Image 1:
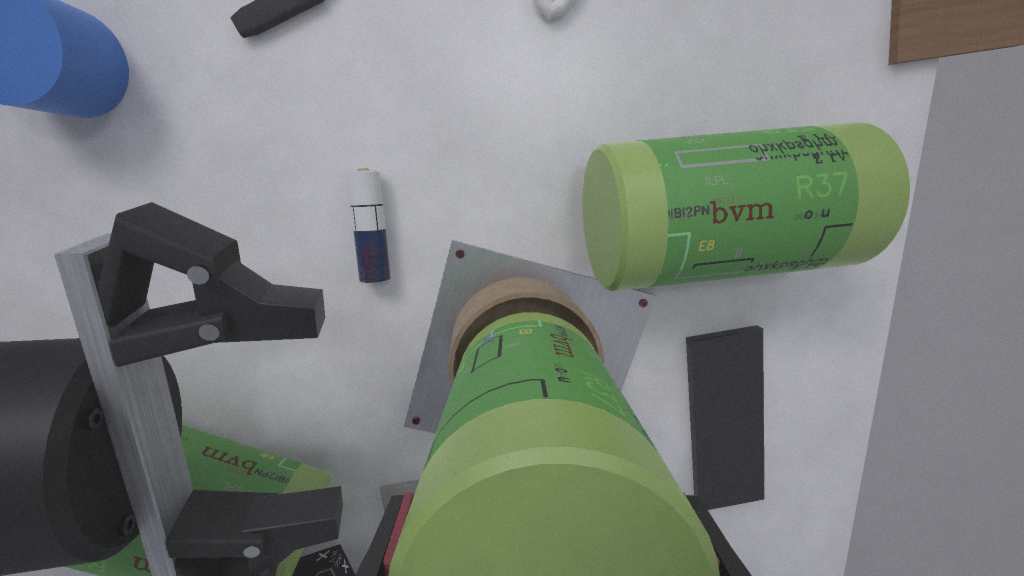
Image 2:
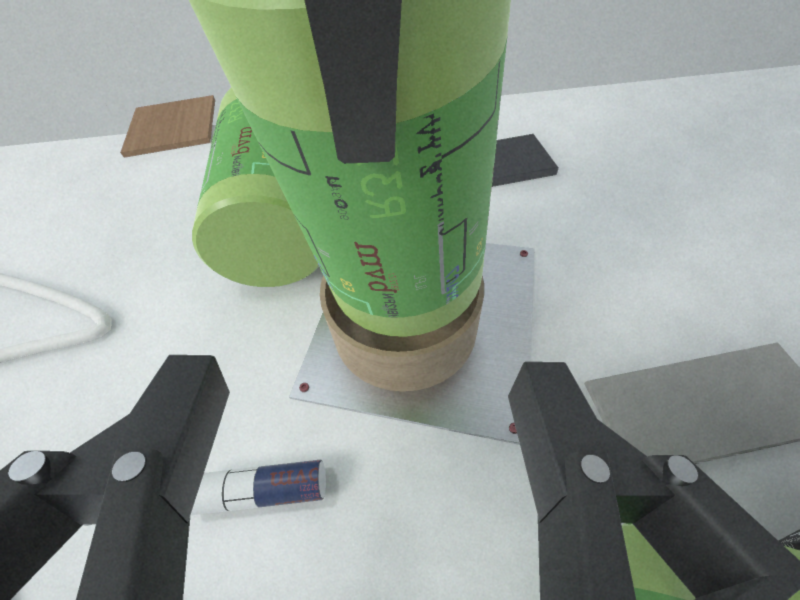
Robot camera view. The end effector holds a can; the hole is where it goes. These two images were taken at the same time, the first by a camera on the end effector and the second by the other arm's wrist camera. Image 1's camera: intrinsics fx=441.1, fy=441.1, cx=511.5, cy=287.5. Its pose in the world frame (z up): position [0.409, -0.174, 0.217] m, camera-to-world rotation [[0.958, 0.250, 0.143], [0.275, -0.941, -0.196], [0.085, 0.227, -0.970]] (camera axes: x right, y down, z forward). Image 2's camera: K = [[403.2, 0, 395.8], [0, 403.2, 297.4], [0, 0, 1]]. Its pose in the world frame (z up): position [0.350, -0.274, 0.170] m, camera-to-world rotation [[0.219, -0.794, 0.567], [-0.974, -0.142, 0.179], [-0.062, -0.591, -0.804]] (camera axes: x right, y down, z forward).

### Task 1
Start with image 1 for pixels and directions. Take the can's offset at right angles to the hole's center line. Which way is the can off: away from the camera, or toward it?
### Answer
away
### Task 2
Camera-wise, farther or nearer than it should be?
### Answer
Farther
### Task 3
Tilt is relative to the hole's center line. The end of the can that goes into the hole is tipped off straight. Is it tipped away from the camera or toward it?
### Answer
away
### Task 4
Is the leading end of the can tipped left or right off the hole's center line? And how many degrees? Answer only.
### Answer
4 deg right
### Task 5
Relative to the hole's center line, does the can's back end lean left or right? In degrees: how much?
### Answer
4 deg left
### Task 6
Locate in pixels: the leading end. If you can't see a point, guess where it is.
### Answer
(529, 381)
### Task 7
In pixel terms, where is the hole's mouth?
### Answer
(527, 368)
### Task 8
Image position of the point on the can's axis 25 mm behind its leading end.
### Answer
(532, 406)
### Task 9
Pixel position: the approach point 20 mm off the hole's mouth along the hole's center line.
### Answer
(533, 388)
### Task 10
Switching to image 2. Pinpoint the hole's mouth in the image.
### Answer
(401, 283)
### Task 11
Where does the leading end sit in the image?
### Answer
(405, 270)
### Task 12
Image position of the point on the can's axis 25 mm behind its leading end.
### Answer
(398, 230)
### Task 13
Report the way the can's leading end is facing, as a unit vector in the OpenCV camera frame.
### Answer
[0.12, 0.51, 0.85]
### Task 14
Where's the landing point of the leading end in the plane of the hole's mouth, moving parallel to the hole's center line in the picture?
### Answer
(406, 283)
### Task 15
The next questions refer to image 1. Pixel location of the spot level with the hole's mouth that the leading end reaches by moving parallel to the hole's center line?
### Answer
(527, 373)
